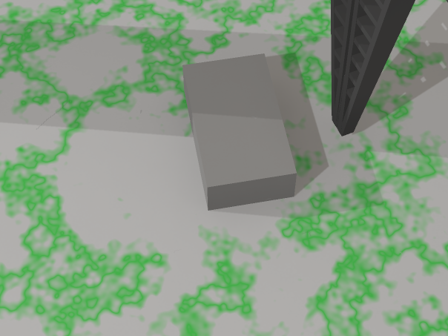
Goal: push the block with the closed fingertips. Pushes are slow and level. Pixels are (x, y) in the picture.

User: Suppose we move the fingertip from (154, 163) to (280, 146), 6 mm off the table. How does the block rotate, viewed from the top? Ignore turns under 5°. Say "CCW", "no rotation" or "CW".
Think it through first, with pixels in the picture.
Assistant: In the picture, it goes mostly right.
The center of mass is at (237, 129).
The push's line passes below the center of mass.
Pushing right, below the center of mass, turns it counterclockwise.
Answer: CCW
